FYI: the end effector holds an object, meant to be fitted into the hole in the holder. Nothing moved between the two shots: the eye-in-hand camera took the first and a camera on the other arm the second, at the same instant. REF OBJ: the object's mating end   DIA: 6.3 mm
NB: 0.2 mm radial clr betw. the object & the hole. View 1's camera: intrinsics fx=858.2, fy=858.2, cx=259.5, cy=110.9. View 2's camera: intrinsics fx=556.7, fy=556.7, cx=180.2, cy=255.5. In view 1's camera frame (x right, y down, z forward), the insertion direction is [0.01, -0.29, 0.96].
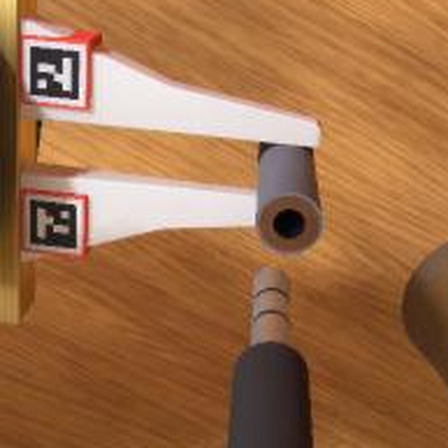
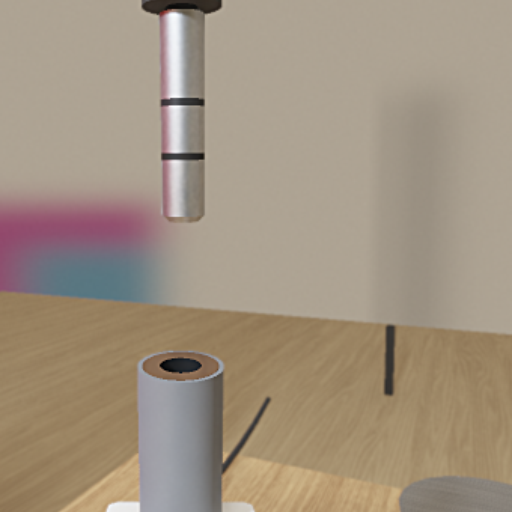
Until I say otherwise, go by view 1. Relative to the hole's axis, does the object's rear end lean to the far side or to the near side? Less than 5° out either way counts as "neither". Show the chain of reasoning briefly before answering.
Tip at (272,279)
30 mm back along its center line: (270,374)
If it were straight, that would be at (272,376)
The difference has a component of 1.8 px to the near side
At about 5.85 px/mm, that's 1.8 / 5.85 = 0.3 mm
Its rear end leans asin(0.3 / 30) = 1° that way, so its tip points to the far side
=> neither
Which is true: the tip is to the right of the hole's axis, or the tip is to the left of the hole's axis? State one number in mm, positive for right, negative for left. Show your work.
Tip at (272,279), hole at (289,223)
Gap along the axis ≈ 24.1 mm
Pushed straight in, it lands at (271,224)
Its miss has a component of 17.5 px left
Scale that way ≈ 4.79 px/mm
Offset = 17.5 / 4.79 = 3.7 mm
=> -3.7
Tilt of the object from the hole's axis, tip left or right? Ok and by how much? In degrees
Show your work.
Tip at (272,279)
30 mm back along its center line: (270,374)
If it were straight, that would be at (272,376)
The difference has a component of 1.5 px left
At about 6.74 px/mm, that's 1.5 / 6.74 = 0.2 mm
Its rear end leans asin(0.2 / 30) = 0° that way
=> 0°
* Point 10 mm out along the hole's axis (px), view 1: (290,245)
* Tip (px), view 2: (183,221)
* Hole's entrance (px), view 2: (180,365)
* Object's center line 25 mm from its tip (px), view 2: (182,44)
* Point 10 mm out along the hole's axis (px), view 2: (180,306)
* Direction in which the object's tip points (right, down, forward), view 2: [0.01, 0.98, 0.19]
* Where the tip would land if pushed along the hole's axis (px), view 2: (183,373)
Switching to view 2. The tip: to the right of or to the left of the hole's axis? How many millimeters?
Right, 0.4 mm
